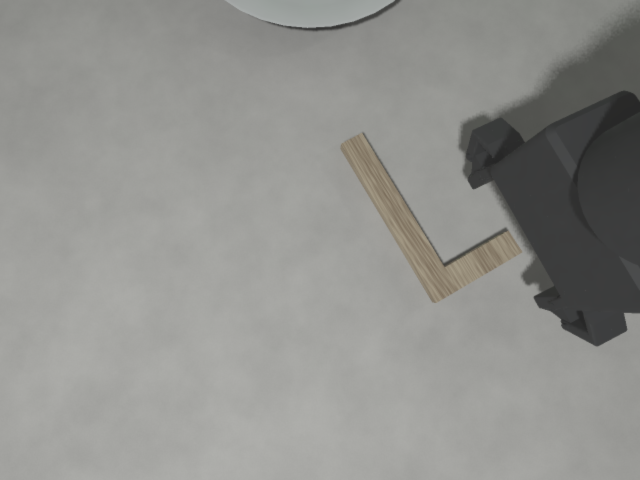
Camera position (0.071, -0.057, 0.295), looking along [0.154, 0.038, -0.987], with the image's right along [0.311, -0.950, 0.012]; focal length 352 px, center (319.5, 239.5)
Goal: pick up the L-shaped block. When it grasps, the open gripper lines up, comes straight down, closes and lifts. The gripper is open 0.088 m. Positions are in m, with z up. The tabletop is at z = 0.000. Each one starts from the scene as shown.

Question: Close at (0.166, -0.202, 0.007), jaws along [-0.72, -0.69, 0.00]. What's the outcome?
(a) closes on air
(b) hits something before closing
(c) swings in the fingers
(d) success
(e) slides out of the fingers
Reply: d

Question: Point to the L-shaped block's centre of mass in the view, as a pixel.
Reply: (420, 228)

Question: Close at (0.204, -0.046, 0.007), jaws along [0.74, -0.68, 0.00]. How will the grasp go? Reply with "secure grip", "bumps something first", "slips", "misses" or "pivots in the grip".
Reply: secure grip

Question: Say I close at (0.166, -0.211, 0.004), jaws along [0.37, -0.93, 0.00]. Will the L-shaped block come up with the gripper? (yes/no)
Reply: no
